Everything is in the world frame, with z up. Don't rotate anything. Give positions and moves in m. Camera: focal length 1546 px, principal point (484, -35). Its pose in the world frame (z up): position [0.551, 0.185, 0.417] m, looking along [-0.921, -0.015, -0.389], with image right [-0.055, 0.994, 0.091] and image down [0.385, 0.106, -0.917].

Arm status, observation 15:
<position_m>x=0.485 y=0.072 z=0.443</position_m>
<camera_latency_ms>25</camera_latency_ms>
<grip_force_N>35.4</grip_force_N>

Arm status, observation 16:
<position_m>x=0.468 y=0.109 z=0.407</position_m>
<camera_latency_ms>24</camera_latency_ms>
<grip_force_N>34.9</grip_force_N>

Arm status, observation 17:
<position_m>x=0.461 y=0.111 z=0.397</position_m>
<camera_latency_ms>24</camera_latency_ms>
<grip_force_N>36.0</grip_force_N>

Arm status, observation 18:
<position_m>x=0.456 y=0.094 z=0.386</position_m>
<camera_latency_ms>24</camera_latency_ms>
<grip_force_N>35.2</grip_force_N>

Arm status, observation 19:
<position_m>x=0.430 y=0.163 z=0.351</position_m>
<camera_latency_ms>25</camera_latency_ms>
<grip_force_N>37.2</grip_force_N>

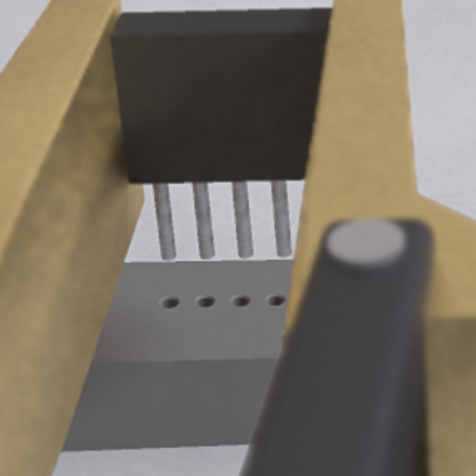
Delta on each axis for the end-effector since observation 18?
x=-0.026 y=0.069 z=-0.035
